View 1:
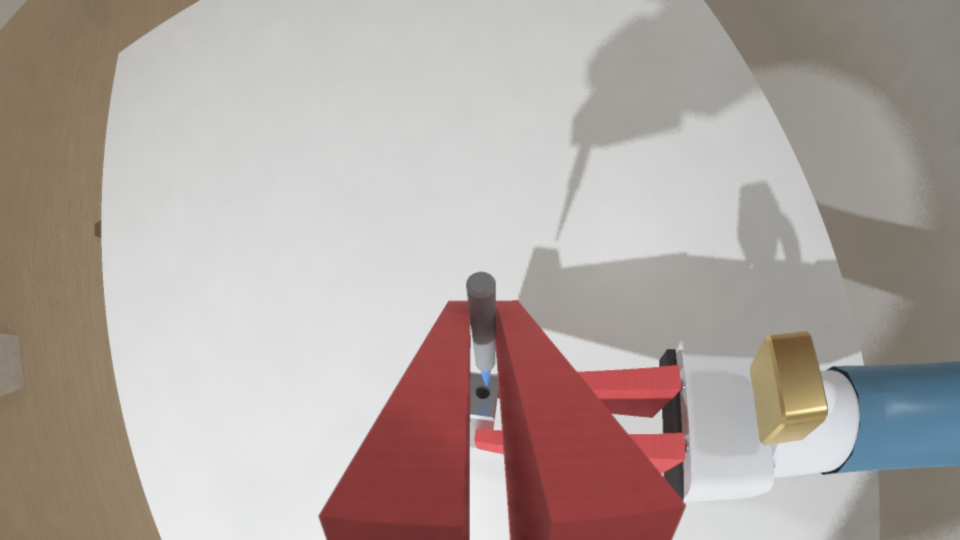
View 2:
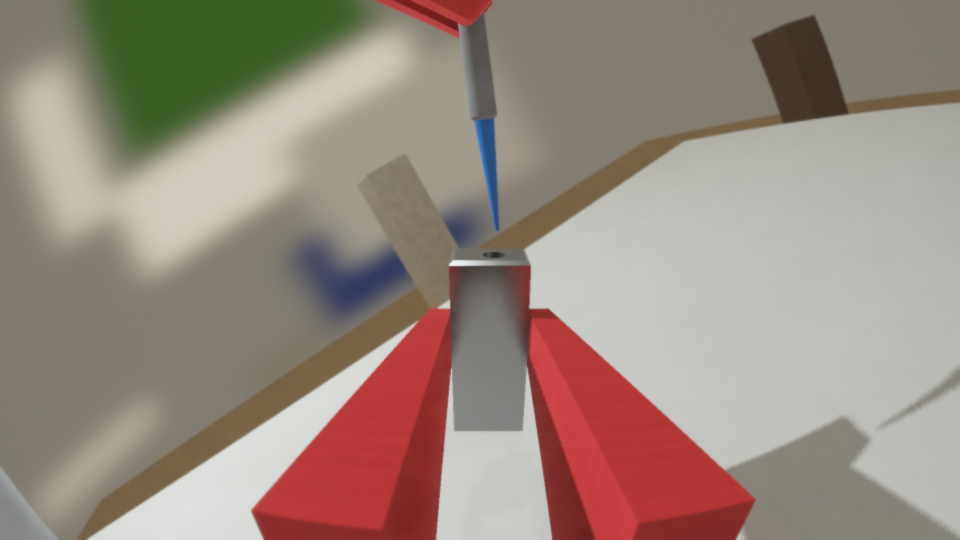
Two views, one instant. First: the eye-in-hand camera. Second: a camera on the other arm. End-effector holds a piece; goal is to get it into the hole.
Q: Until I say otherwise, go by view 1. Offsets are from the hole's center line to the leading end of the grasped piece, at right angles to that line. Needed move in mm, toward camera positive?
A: 0.7 mm
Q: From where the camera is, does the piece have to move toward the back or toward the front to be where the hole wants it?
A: front
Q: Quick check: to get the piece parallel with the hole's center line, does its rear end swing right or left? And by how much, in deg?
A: 2 degrees right
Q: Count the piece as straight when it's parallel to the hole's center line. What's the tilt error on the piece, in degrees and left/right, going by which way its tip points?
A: 2° right
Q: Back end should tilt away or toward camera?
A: away
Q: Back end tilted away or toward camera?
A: toward
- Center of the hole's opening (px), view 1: (482, 392)
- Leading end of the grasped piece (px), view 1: (486, 385)
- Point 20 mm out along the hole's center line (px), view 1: (483, 375)
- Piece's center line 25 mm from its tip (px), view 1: (485, 368)
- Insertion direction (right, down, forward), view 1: [-0.01, 0.61, 0.79]
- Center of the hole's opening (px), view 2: (494, 254)
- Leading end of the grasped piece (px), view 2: (497, 230)
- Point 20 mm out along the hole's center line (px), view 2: (494, 188)
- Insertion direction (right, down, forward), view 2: [0.00, 0.96, 0.29]
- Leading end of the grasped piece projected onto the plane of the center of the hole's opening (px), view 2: (497, 256)
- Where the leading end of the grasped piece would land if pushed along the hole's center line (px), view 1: (486, 391)
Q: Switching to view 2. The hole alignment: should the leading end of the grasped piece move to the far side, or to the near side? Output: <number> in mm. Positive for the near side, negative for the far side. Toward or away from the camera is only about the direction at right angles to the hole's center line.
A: -1.5
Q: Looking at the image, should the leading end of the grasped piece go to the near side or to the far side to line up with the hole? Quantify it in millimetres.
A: 1.5 mm to the far side
